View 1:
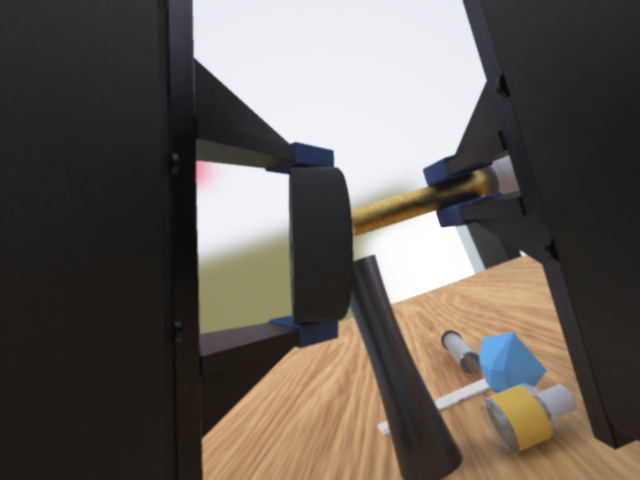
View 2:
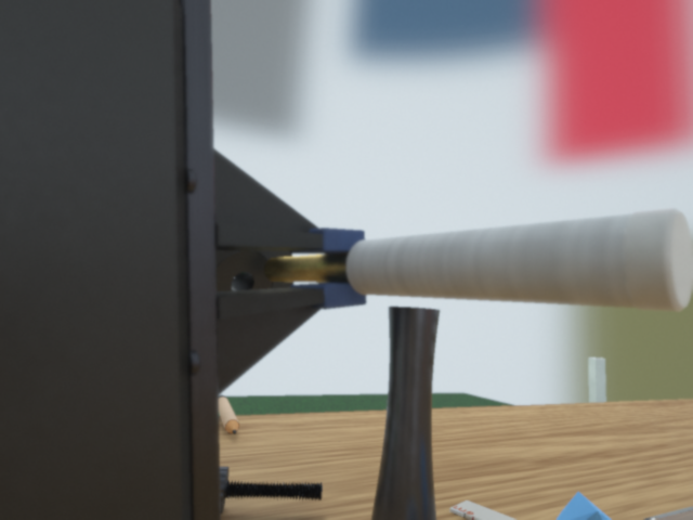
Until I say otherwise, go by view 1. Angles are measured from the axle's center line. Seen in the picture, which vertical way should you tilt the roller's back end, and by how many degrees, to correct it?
Down, 16°
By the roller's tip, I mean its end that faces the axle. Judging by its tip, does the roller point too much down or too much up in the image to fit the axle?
down
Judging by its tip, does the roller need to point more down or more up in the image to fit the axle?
up
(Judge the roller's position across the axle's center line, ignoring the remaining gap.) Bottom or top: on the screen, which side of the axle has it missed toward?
bottom
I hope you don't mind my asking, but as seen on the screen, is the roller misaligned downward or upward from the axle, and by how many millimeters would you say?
Downward, 4.7 mm
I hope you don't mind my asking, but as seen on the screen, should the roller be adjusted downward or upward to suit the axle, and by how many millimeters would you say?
Upward, 4.7 mm
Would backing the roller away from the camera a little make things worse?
No
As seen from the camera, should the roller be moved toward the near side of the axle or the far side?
far
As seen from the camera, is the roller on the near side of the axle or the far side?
near
